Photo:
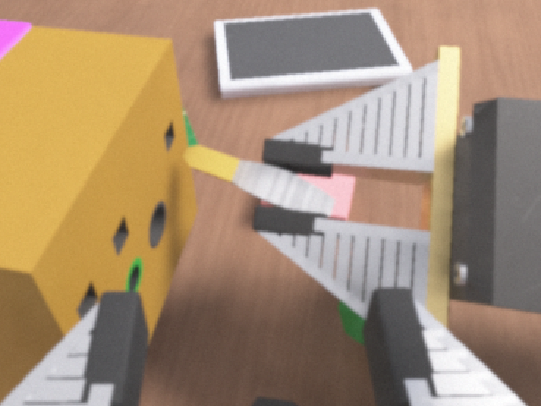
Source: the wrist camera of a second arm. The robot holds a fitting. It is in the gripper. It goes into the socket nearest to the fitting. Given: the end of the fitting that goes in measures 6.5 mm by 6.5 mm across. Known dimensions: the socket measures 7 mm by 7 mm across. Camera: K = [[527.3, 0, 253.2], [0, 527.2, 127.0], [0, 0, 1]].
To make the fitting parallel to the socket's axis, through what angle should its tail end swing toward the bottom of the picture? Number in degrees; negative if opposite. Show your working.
Tip at (186, 153)
30 mm back along its center line: (282, 189)
If it were straight, that would be at (288, 166)
The difference has a component of 23.2 px toward the bottom of the picture
At about 3.58 px/mm, that's 23.2 / 3.58 = 6.5 mm
Its tail end leans asin(6.5 / 30) = 13° that way, so its tip points toward the top of the picture
So: -13
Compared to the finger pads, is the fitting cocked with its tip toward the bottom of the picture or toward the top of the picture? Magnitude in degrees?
up, 14 deg
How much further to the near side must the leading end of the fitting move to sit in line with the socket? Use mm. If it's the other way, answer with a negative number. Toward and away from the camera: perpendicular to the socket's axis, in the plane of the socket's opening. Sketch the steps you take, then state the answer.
Tip at (186, 153), socket at (169, 136)
Gap along the axis ≈ 3.9 mm
Pushed straight in, it lands at (173, 151)
Its miss has a component of 6.0 px to the far side
Scale that way ≈ 1.11 px/mm
Offset = 6.0 / 1.11 = 5.4 mm
So: +5.4
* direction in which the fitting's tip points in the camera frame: [-0.92, -0.33, 0.20]
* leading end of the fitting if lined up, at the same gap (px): (182, 137)
